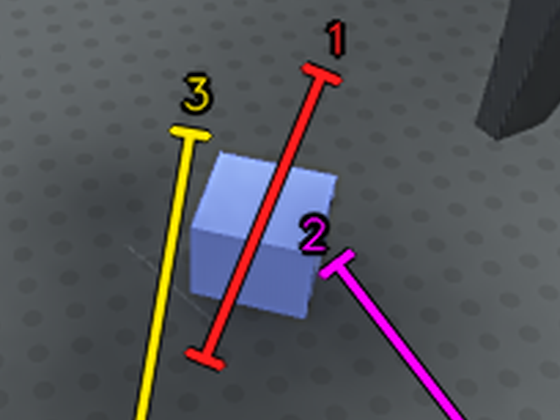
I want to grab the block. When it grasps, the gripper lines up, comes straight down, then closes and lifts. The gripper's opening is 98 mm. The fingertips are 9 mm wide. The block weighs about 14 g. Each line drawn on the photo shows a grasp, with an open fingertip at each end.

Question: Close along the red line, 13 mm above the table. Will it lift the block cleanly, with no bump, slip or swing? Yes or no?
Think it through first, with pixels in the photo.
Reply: Open fingertips: [204, 359] and [321, 74]
Way in: clear.
The fingers overlap it by 10 mm from their tips.
Width at the pads: 24 mm
Once gripped, the pads press on it head-on.
Weight: about 14 g
Center of mass: [262, 235], 1 mm horizontally from the middle of where it's gripped
The pads can hold that.
Answer: Yes
